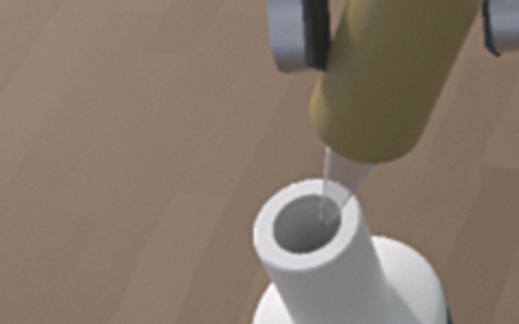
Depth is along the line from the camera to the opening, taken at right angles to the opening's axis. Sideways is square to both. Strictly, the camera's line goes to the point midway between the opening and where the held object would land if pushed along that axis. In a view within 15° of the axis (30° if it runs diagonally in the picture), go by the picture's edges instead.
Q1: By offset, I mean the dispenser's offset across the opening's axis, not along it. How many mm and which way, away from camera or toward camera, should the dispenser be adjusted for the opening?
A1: 2.4 mm away from the camera.
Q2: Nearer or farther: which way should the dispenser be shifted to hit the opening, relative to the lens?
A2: Farther
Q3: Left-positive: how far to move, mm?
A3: 2.8 mm
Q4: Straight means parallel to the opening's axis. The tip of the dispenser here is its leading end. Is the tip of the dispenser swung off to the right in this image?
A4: No.
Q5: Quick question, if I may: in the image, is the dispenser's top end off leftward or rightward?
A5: It is off 21.9° rightward.
